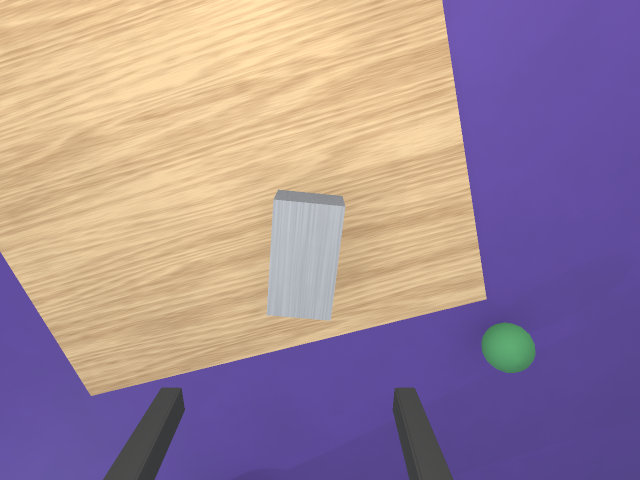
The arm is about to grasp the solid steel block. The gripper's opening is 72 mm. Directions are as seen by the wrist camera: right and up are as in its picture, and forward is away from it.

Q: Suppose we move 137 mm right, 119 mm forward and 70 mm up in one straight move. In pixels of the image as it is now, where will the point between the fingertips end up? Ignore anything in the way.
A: (511, 216)

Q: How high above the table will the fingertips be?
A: 6 mm

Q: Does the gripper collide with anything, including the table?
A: No.
